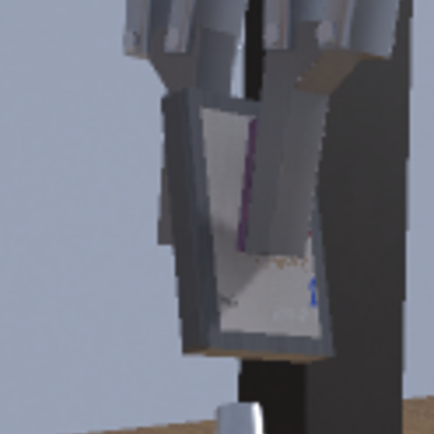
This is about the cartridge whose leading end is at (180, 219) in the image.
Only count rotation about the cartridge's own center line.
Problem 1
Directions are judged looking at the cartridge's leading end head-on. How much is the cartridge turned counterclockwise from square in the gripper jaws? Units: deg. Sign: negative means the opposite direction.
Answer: 16
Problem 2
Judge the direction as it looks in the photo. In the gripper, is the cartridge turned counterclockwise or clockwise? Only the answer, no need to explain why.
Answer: counterclockwise
